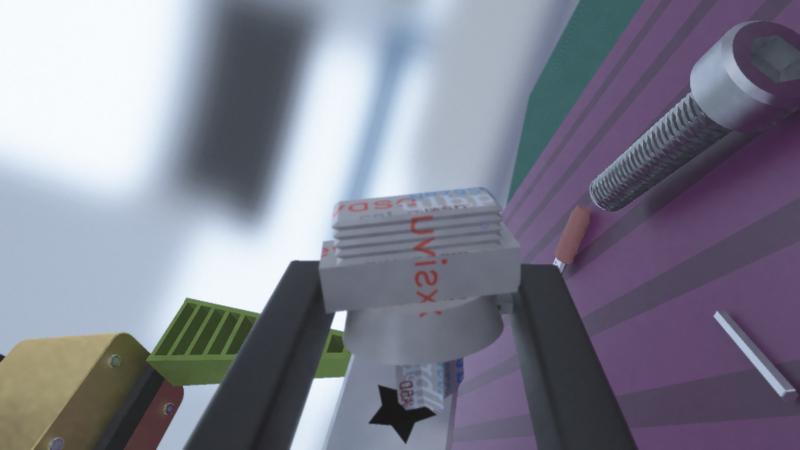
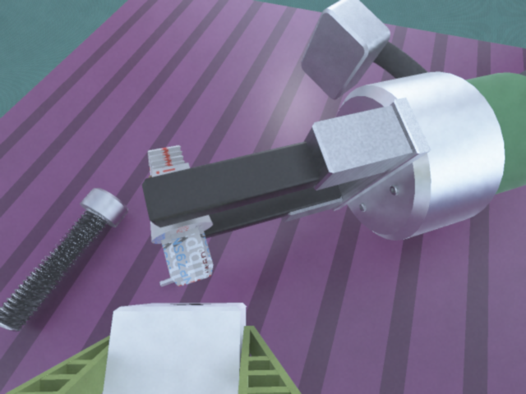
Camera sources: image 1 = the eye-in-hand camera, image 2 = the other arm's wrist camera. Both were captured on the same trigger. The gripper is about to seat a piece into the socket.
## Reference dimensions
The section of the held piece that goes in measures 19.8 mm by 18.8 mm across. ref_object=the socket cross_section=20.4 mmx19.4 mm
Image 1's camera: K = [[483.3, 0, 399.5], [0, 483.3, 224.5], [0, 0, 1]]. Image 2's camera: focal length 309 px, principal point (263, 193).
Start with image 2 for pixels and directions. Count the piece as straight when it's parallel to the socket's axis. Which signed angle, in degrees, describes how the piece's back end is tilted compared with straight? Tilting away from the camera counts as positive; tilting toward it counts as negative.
-3°
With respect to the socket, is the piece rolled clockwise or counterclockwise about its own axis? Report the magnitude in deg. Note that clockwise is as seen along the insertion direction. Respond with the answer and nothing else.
counterclockwise, 17°
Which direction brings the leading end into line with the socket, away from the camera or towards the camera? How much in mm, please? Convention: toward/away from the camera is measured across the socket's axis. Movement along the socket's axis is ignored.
towards, 8 mm
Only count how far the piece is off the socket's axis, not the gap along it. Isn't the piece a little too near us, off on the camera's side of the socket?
No
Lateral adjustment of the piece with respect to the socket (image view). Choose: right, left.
Left
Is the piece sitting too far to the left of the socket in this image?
No
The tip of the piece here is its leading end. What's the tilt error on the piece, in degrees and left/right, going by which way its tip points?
19° right
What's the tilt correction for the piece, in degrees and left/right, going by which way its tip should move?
19° left
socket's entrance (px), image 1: (401, 408)
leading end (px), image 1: (427, 395)
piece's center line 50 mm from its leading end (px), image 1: (416, 233)
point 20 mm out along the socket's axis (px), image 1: (399, 372)
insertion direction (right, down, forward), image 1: [0.02, 0.74, 0.67]
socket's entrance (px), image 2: (191, 304)
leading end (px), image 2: (195, 280)
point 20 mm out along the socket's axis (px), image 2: (194, 255)
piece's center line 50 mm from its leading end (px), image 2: (167, 177)
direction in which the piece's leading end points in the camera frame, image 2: [0.31, 0.94, -0.18]
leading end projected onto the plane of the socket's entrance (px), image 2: (194, 303)
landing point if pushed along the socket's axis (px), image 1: (427, 411)
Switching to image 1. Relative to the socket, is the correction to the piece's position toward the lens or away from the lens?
Away from the lens
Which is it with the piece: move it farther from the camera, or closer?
Move it farther from the camera, 1 mm.
